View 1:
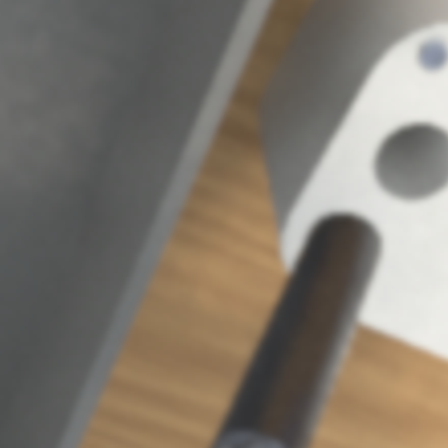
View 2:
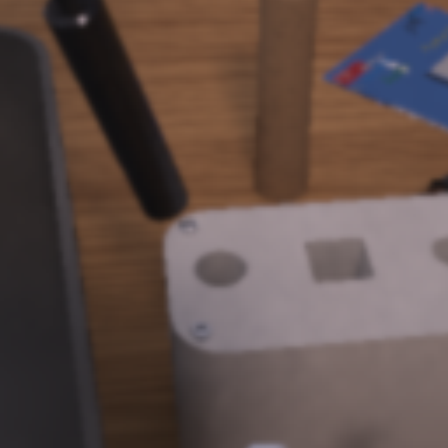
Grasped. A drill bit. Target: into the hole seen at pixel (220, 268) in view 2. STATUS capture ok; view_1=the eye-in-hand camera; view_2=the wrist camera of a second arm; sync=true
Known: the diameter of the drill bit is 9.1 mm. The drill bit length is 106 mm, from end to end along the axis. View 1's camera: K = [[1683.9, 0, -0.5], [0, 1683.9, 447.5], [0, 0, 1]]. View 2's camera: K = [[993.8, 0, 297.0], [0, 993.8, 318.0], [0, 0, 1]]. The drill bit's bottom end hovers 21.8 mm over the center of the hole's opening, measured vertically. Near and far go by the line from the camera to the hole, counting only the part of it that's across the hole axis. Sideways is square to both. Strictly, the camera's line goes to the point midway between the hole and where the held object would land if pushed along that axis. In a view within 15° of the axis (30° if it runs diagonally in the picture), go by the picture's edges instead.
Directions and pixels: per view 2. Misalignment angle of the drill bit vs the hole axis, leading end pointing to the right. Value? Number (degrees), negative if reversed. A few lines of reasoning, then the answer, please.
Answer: Leading end at [167, 204]
30 mm back along its center line: [112, 88]
If it were straight, that would be at [157, 61]
The difference has a component of 45.8 px to the left
At about 6.29 px/mm, that's 45.8 / 6.29 = 7.3 mm
Its back end leans asin(7.3 / 30) = 14° that way, so its leading end points to the right
Answer: +14
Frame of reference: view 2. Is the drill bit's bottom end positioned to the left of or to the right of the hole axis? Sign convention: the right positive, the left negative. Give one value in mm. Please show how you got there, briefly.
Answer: Leading end at [167, 204], hole at [220, 268]
Gap along the axis ≈ 21.8 mm
Pushed straight in, it lands at [172, 289]
Its miss has a component of 48.8 px to the left
Scale that way ≈ 4.97 px/mm
Offset = 48.8 / 4.97 = 9.8 mm
Answer: -9.8
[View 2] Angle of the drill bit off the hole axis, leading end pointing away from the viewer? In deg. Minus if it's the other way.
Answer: +11
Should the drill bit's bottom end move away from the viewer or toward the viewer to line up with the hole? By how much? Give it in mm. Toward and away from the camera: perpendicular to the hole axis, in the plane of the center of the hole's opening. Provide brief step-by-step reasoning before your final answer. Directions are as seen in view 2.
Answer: View 2: leading end at [167, 204], hole at [220, 268]
View 1: leading end at [345, 242], hole at [416, 162]
Let g be the gap along the axis, d the offset away from view 2's camera, and s the offset to the right in view 2
s ≈ -9.8 mm
In view 2 it looks 11.8 mm out along the axis: 0.73 g + 0.68 d + 0.02 s = 11.8
In view 1 it looks 5.7 mm out along the axis: 0.43 g - 0.55 d + 0.71 s = 5.7
Solving: g = 21.9 mm, d = -5.9 mm
Answer: 5.9 mm away
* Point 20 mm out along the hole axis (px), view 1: [442, 231]
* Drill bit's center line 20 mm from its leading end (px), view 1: [309, 329]
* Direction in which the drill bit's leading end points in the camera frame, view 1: [0.35, -0.56, 0.75]
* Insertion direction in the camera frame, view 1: [0.05, -0.55, 0.83]
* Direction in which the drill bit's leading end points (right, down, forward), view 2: [0.18, 0.52, 0.83]
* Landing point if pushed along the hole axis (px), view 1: [325, 166]
